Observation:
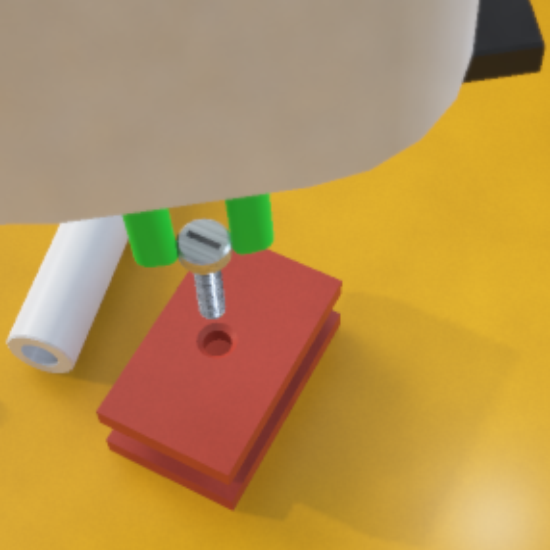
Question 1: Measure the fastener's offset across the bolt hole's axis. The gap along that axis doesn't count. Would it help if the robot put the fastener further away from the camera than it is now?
Yes

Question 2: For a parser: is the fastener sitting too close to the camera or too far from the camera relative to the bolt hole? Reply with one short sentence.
It is too close to the camera.

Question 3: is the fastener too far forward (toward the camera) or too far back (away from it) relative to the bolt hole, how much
too far forward, 5.6 mm
